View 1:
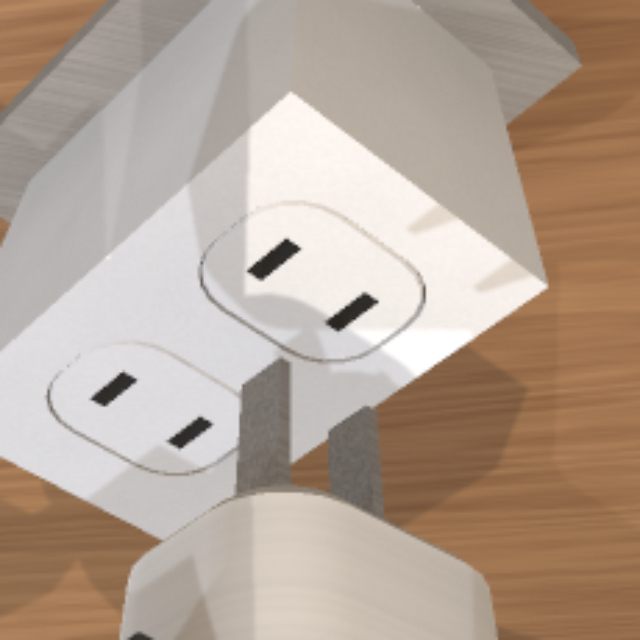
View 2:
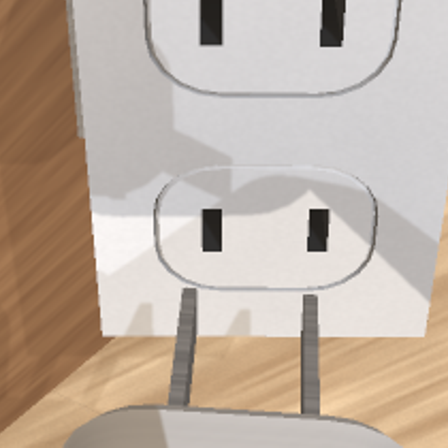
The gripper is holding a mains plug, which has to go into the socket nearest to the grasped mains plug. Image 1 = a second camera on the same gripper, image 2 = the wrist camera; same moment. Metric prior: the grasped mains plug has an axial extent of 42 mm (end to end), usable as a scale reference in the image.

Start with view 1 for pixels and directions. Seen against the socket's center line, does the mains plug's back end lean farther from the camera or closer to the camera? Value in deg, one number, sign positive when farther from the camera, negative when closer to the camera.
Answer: 2.9
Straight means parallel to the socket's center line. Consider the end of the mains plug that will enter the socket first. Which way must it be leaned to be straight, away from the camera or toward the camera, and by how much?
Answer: Away from the camera, 2.9°
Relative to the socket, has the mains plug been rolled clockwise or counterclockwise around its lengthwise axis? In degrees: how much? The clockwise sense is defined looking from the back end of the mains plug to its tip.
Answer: 0.0°
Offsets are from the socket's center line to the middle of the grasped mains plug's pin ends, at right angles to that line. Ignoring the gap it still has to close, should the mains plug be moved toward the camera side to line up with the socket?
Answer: Yes
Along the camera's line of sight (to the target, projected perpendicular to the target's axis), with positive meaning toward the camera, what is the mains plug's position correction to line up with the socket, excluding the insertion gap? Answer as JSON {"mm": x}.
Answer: {"mm": 3}
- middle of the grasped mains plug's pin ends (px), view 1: [309, 394]
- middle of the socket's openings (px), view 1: [313, 286]
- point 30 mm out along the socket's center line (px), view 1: [306, 539]
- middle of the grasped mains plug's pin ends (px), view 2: [249, 308]
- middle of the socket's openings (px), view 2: [265, 230]
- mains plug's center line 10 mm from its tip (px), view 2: [244, 397]
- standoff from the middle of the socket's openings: 12 mm
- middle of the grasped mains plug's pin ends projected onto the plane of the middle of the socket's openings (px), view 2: [248, 216]
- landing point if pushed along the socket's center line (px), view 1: [312, 305]
